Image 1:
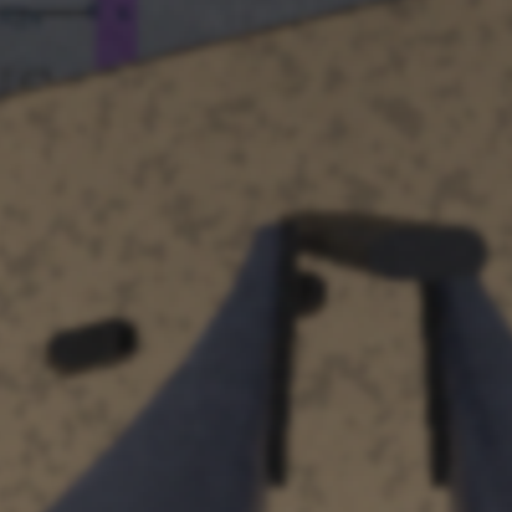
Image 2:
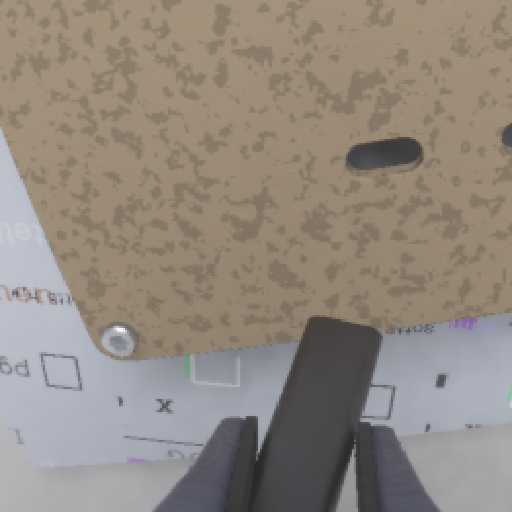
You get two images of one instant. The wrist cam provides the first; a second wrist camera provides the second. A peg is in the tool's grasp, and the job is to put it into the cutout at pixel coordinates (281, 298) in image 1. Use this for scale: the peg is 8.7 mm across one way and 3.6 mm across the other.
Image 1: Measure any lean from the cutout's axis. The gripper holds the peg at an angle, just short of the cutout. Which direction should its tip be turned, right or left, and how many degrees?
Right, 11.5 degrees

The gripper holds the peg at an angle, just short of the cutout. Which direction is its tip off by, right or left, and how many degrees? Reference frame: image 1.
Left, 11.5 degrees

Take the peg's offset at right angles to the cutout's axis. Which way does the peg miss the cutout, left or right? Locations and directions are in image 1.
right

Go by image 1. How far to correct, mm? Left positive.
4.0 mm

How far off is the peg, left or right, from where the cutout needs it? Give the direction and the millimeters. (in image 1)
4.0 mm right

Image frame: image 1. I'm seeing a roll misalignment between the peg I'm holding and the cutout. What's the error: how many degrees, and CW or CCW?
14.2° CW

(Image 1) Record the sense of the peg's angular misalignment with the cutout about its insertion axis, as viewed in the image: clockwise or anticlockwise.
clockwise

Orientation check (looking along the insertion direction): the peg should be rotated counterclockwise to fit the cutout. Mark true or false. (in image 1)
True

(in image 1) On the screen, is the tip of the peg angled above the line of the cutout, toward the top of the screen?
No

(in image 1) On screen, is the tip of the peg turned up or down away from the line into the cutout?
down

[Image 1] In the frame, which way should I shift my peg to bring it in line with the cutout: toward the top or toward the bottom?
bottom

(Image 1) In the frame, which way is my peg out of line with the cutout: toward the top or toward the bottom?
top

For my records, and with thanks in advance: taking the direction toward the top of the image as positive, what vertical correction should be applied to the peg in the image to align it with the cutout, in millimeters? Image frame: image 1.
-11.8 mm
